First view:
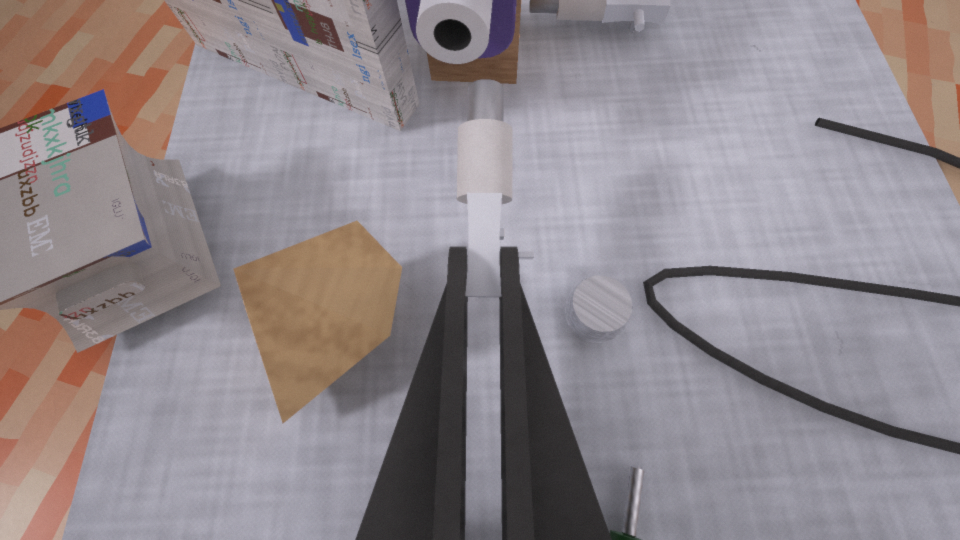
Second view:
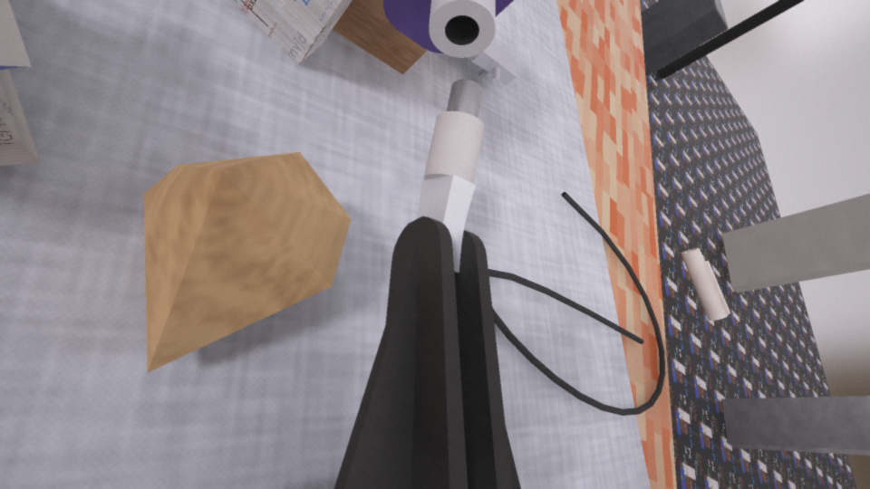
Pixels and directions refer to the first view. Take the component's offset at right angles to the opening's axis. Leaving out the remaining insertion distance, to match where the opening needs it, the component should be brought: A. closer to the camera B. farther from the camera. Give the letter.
A
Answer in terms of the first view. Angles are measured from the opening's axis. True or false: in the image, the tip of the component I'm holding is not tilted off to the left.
False
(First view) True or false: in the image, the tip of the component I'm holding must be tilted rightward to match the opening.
True
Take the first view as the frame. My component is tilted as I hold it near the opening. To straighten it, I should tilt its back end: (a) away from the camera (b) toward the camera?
b
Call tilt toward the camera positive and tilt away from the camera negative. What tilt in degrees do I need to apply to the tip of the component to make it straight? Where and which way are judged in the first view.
-17°
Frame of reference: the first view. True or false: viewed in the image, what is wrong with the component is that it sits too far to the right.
True
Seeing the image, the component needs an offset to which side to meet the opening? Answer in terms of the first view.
The left
